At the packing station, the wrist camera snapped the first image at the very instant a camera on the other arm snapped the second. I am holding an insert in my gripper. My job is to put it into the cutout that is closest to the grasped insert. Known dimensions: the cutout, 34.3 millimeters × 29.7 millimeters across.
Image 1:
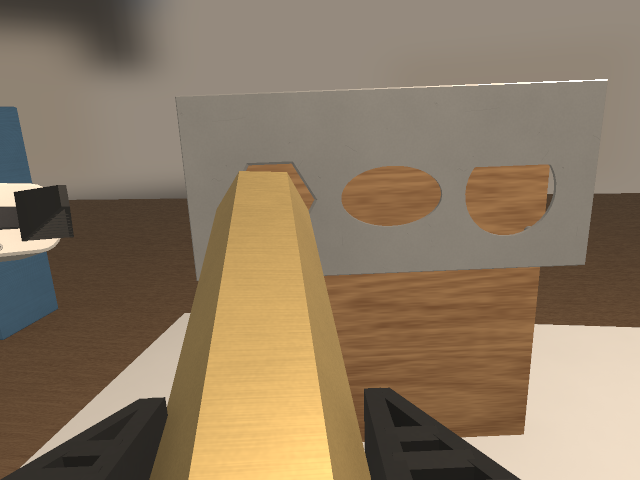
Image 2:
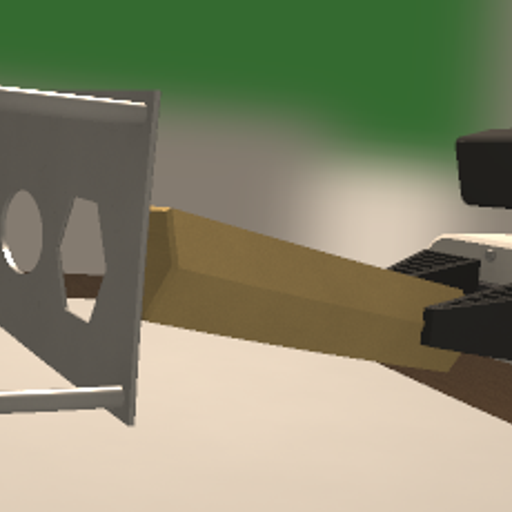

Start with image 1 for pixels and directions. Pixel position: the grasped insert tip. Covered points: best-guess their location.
(263,208)

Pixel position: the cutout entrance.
(272,201)

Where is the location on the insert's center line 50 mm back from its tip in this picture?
(262,277)

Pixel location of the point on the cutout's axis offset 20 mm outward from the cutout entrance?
(267,211)

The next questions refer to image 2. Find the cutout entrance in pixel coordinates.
(85,258)

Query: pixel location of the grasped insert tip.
(138,260)

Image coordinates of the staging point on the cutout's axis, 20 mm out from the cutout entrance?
(155,259)

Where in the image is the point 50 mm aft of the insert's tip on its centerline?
(279,294)

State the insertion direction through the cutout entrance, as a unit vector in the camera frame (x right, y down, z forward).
[-0.78, -0.09, -0.62]

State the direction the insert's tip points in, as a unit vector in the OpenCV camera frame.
[-0.69, -0.28, -0.67]

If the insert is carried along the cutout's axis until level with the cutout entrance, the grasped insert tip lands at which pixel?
(88,259)

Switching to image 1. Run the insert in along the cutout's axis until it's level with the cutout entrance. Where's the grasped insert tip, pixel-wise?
(266,201)

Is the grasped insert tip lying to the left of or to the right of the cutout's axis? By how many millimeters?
left, 2.2 mm

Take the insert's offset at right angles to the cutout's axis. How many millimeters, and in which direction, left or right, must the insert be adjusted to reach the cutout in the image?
2.2 mm, right

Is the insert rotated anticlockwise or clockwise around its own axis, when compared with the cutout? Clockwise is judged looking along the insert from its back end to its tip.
clockwise

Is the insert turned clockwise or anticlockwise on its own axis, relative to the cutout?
clockwise

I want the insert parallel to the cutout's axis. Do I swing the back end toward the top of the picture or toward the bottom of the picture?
up

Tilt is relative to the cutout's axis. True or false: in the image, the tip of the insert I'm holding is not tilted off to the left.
False

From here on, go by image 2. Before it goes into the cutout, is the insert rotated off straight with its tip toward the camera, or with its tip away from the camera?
It's rotated with its tip toward the camera.

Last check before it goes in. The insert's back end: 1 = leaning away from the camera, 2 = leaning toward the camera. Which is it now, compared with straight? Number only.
1
